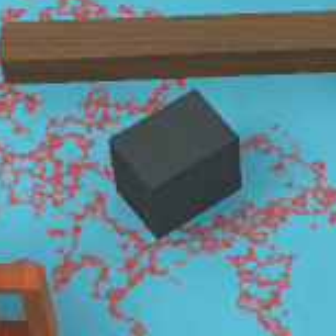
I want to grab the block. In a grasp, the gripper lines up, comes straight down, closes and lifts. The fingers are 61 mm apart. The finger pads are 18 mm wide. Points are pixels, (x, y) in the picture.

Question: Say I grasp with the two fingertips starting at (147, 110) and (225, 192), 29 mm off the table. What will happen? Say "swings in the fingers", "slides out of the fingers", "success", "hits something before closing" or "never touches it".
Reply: success
